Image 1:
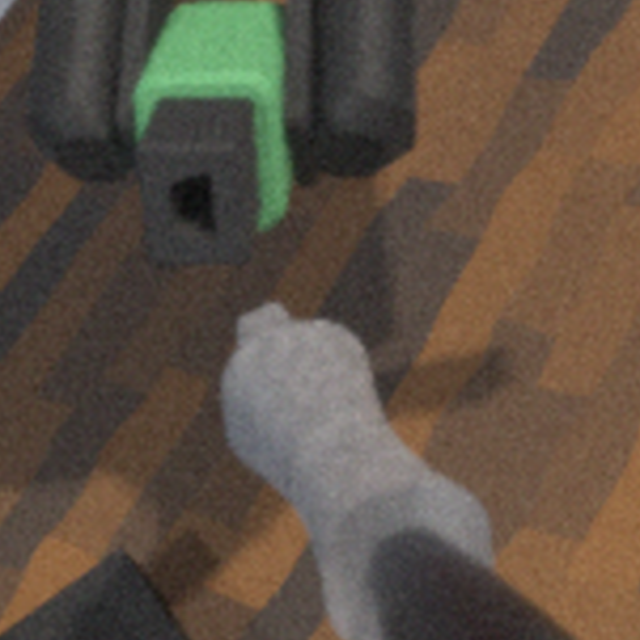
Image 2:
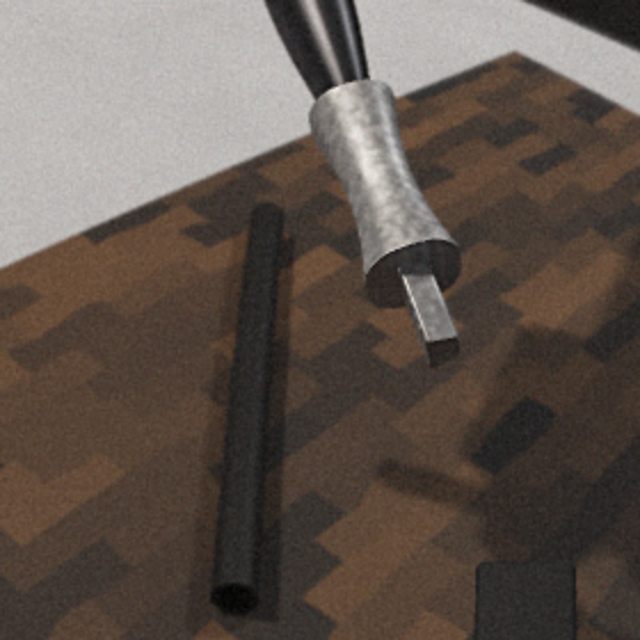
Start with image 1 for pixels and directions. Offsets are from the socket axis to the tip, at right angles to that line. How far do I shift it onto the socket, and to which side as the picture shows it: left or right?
6 mm to the left
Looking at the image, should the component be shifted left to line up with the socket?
Yes
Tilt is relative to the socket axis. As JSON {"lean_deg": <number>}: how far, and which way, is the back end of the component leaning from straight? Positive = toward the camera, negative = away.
{"lean_deg": 8}
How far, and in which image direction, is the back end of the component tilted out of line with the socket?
20° to the right
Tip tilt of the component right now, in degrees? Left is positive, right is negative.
+20°
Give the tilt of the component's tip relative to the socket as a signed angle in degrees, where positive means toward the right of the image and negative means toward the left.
-20°
